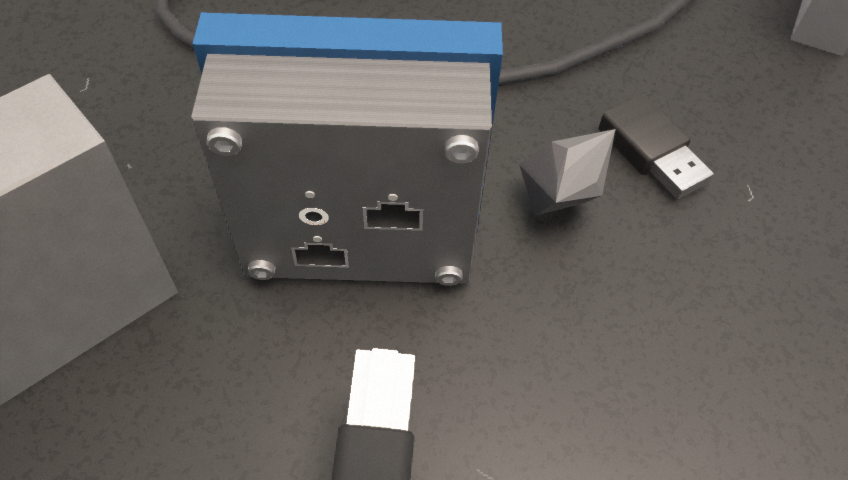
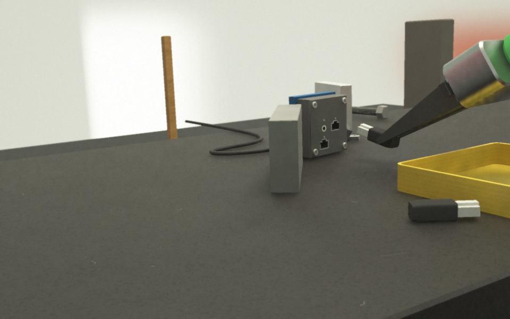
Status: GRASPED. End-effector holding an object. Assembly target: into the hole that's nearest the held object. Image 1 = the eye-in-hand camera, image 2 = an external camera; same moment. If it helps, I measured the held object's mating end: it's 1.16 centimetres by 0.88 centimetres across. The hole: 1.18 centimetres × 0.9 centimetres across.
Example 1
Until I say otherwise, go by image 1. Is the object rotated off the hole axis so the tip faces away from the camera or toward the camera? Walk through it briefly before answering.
If it were straight, the object would be seen about 65° from end-on
It's seen about 76° from end-on
Its tail end leans 76 - 65 = 11° away from the camera, so its tip points toward the camera
Answer: Toward

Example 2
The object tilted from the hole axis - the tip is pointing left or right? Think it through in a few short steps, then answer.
Tip at x=386, y=355
20 mm back along its center line: x=374, y=458
If it were straight, that would be at x=381, y=453
The difference has a component of 6.5 px left
At about 5.3 px/mm, that's 6.5 / 5.3 = 1.2 mm
Its tail end leans asin(1.2 / 20) = 3° that way, so its tip points right
Answer: Right
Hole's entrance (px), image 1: x=393, y=219
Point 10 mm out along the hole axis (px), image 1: x=391, y=256
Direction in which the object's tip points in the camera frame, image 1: [0.09, -0.92, 0.38]
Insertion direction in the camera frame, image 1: [0.02, -0.83, 0.55]
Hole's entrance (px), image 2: x=335, y=126
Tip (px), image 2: x=361, y=129
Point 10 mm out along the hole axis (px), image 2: x=342, y=127
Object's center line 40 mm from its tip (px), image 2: x=391, y=140
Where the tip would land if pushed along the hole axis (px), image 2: x=335, y=126
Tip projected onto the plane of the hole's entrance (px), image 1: x=393, y=219

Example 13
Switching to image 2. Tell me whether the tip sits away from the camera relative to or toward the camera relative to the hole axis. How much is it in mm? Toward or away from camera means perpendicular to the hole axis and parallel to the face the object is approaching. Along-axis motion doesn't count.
Away, 0.1 mm

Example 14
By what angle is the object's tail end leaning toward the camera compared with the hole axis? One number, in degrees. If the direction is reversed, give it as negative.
2

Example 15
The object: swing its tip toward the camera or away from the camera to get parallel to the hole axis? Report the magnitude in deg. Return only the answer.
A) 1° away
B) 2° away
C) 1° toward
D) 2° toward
D

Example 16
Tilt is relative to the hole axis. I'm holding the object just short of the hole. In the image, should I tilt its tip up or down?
Down
